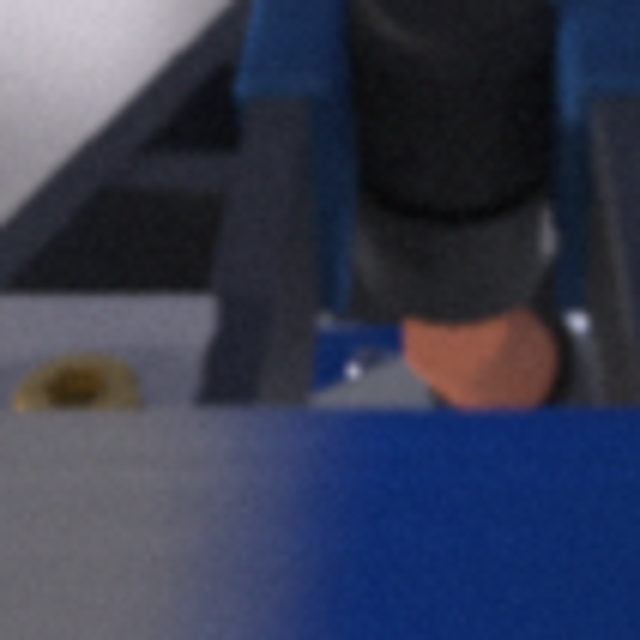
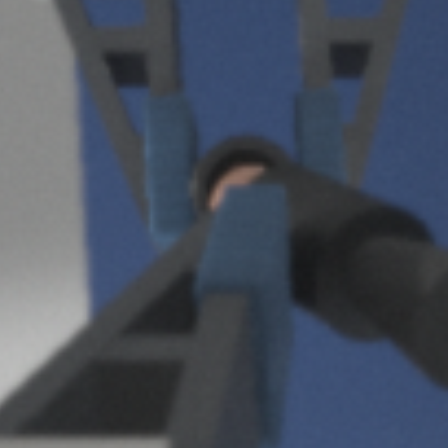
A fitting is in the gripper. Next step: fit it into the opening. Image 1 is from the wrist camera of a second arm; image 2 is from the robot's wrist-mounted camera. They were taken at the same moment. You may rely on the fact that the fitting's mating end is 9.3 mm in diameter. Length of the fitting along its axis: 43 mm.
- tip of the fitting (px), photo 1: [455, 324]
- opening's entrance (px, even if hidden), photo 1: [452, 261]
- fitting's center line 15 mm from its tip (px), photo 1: [530, 392]
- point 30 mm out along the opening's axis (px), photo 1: [453, 509]
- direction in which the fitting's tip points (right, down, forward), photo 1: [-0.42, -0.47, -0.77]
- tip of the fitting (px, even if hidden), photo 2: [248, 206]
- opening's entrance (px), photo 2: [247, 190]
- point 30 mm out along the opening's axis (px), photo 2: [239, 176]
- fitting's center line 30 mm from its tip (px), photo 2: [387, 280]
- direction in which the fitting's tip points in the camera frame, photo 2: [-0.54, -0.31, 0.79]
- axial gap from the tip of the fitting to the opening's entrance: 9.3 mm
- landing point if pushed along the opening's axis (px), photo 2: [250, 209]
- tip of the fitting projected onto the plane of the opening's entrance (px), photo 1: [455, 238]

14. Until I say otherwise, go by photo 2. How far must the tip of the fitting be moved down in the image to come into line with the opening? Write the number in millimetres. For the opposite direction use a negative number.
-2.2

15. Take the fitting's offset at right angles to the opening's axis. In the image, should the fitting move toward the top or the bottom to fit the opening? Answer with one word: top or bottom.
top

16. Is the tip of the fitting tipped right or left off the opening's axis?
left

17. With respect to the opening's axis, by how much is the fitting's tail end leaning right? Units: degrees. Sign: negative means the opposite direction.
25.7

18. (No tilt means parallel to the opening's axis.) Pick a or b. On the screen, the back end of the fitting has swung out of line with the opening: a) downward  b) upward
a

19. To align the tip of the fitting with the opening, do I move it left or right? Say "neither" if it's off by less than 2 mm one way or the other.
neither

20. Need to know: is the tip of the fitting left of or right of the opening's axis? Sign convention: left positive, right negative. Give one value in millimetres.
-0.3
